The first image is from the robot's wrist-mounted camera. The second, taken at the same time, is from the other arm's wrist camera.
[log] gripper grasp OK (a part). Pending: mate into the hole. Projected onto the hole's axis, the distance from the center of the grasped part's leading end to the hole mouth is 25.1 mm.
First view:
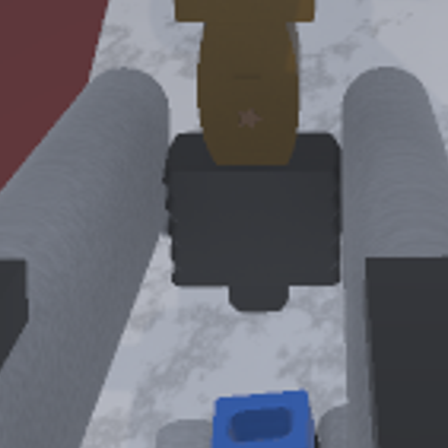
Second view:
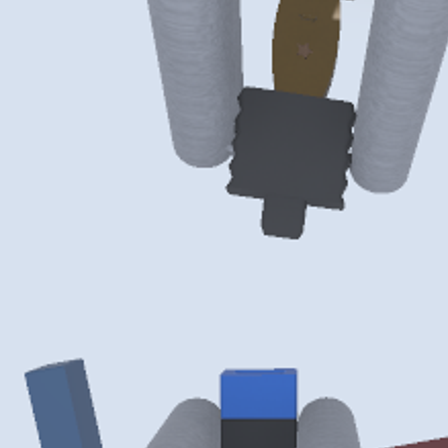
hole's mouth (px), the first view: (260, 422)
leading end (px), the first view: (259, 302)
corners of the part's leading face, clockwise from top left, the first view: (235, 293), (283, 293), (283, 312), (234, 312)
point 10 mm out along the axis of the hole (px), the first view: (248, 378)
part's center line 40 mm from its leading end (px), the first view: (248, 51)
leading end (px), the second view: (281, 236)
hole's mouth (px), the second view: (259, 371)
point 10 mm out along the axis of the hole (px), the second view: (259, 318)
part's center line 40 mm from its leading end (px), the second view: (309, 20)
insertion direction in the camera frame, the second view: [0.00, 1.00, 0.09]
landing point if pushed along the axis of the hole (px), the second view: (281, 371)
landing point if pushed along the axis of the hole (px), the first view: (288, 419)
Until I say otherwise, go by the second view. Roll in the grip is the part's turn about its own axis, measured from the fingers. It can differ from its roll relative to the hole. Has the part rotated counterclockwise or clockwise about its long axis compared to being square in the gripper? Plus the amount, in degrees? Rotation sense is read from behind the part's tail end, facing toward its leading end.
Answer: 0°
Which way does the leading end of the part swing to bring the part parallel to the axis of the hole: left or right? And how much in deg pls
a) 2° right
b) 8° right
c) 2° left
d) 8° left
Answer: b
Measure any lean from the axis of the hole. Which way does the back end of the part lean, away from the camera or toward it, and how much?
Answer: Away from the camera, 4 degrees.
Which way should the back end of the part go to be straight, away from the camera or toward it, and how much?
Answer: Toward the camera, 4 degrees.
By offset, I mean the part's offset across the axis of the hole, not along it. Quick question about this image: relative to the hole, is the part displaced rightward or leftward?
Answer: It's displaced rightward.
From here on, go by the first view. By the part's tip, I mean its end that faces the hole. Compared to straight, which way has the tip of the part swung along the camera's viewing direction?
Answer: Toward the camera
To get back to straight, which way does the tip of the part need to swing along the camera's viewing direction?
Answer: Away from the camera
